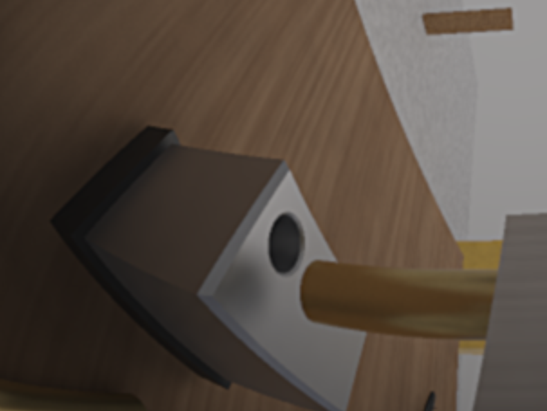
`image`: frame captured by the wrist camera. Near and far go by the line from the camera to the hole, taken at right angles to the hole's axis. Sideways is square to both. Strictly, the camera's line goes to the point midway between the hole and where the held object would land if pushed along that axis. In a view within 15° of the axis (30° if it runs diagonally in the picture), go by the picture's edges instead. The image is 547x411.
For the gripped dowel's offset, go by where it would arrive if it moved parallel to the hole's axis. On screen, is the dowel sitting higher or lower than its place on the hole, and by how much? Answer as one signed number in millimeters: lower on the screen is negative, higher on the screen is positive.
-8.7 mm
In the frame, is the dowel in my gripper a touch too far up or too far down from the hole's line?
down
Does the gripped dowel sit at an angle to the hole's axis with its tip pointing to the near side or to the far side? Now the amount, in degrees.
2° to the far side
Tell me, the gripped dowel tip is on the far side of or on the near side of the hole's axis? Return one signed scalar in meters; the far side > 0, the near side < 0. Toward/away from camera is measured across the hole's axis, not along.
-0.0046
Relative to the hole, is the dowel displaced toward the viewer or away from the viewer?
Toward the viewer
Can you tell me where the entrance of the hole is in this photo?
(287, 244)
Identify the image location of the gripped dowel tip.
(318, 291)
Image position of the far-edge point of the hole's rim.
(303, 249)
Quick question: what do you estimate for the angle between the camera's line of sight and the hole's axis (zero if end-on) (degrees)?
57
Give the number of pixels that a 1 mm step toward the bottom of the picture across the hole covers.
4.4
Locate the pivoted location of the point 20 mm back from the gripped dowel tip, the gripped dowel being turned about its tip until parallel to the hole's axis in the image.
(418, 305)
